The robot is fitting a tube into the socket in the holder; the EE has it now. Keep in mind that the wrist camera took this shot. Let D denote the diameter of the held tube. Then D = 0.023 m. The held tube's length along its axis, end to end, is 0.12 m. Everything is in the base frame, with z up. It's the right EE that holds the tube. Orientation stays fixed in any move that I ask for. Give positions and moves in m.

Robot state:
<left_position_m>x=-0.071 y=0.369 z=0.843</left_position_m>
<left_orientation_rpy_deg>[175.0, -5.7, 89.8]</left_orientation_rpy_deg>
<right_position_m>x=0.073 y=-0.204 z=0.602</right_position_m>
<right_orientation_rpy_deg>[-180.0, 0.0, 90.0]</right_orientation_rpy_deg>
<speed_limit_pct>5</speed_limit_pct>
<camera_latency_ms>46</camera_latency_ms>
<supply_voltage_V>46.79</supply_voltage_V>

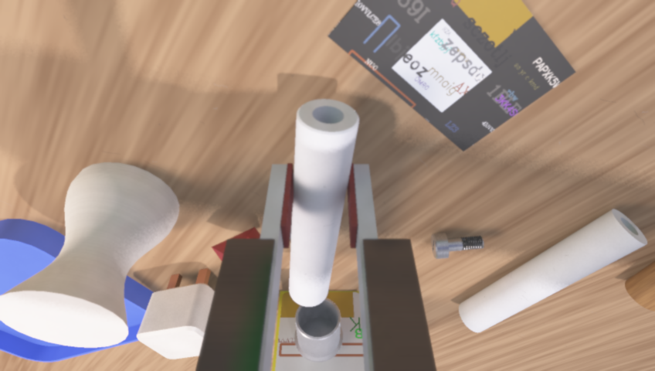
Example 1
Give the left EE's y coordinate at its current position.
0.369
